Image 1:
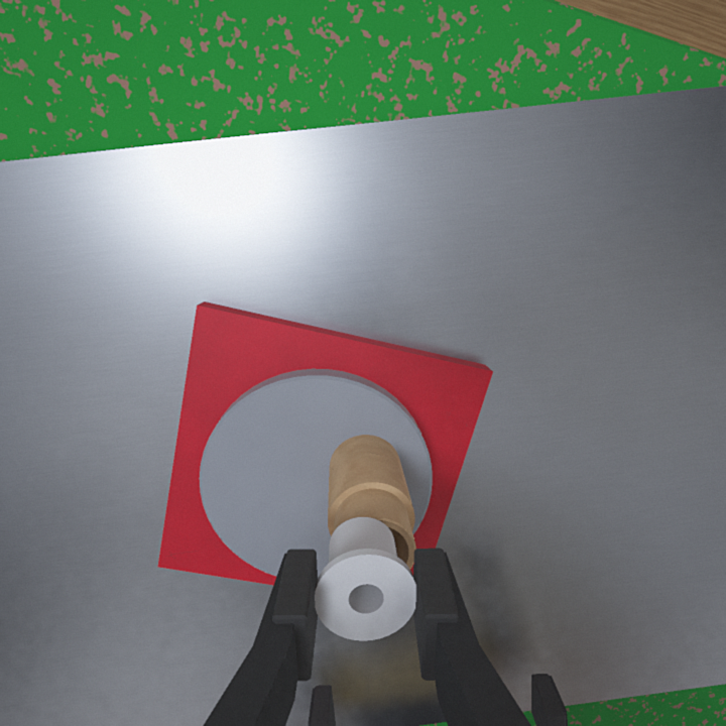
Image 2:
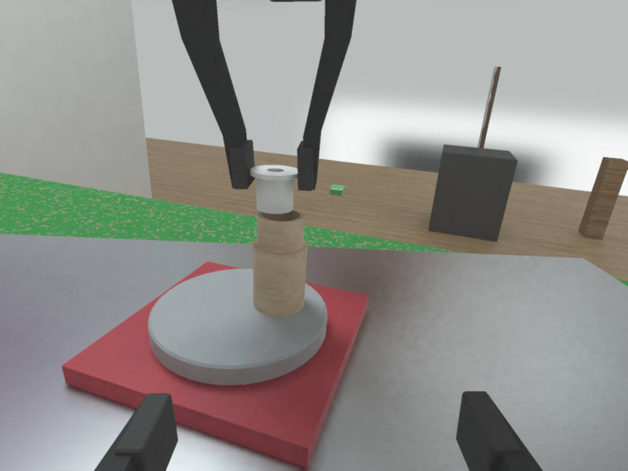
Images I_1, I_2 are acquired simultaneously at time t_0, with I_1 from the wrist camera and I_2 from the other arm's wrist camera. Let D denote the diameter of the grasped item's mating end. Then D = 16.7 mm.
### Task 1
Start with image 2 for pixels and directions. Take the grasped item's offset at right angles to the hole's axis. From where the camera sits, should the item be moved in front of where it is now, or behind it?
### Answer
in front
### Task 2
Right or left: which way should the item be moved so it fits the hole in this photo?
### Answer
right
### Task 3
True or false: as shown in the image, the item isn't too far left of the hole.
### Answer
False
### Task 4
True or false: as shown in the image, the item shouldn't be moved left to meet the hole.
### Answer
True
